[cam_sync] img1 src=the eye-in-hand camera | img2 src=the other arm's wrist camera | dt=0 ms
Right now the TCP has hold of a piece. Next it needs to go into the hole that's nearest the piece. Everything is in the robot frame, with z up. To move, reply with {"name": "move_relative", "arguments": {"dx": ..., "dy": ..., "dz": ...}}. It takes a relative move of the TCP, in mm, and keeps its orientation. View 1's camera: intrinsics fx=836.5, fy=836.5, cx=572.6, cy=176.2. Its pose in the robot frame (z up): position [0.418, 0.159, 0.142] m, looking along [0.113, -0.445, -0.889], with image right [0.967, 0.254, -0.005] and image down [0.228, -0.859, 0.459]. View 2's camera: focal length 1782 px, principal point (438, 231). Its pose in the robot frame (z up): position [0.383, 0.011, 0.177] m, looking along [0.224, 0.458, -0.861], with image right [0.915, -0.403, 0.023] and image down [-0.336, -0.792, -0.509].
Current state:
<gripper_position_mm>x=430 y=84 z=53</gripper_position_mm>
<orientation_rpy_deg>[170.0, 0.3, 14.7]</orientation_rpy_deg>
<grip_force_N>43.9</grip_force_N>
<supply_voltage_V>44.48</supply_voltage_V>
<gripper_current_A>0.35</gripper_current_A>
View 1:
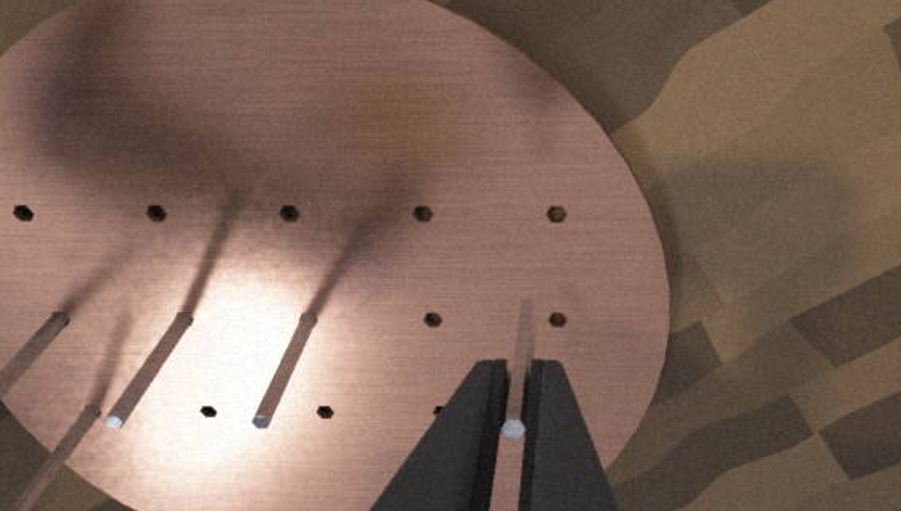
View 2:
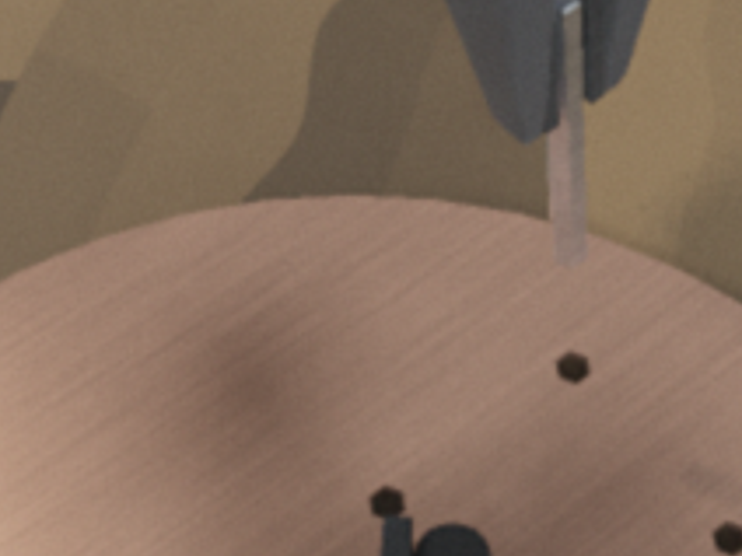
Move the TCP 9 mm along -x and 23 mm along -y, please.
{"name": "move_relative", "arguments": {"dx": -9, "dy": -23, "dz": 0}}
